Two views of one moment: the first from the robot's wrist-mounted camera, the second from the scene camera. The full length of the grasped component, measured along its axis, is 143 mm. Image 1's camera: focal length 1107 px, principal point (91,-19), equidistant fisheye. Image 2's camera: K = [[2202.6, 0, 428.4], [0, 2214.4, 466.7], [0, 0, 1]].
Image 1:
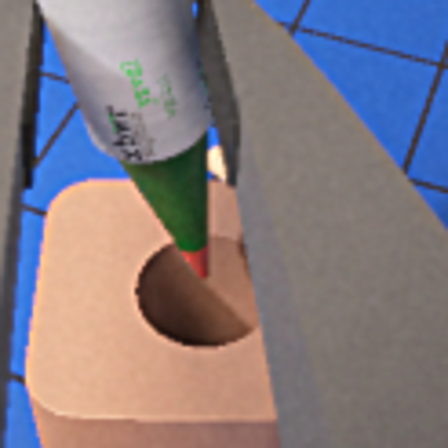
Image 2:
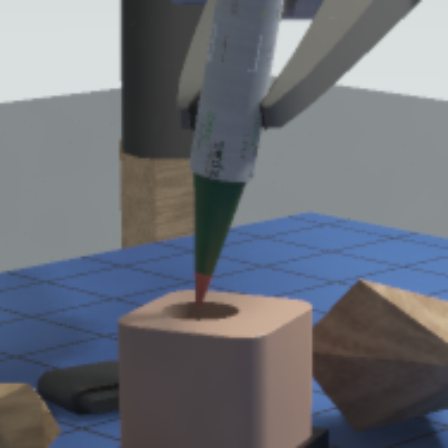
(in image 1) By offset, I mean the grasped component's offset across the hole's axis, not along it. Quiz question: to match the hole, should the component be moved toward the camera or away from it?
Toward it

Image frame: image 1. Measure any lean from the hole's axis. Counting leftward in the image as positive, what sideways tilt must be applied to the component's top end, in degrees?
-11°

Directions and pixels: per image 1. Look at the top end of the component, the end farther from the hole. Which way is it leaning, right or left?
Left

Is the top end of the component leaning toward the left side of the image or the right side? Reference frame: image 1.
Left side
